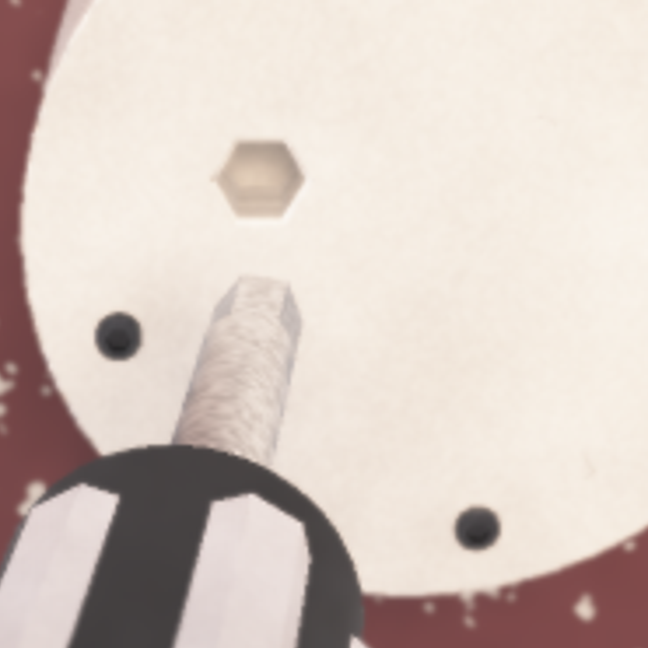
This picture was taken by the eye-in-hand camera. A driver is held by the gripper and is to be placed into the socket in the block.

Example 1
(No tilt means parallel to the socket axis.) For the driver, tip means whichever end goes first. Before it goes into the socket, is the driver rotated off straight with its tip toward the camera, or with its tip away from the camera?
It's rotated with its tip away from the camera.

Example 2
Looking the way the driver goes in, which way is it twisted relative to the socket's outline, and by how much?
Clockwise, 8°

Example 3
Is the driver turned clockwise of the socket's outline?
Yes.

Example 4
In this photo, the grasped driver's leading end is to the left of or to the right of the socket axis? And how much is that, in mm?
0.2 mm left

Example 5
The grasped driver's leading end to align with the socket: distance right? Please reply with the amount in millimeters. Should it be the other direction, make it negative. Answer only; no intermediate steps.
0.2

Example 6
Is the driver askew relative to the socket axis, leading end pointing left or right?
right

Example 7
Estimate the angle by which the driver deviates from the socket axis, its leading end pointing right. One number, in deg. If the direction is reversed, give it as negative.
5

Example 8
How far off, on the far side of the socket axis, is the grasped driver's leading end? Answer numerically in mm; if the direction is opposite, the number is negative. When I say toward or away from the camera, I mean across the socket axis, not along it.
1.7
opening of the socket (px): [260, 182]
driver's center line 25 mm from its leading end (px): [227, 433]
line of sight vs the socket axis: 20°
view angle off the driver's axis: 21°
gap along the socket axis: 25.3 mm
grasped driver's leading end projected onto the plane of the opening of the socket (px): [258, 200]
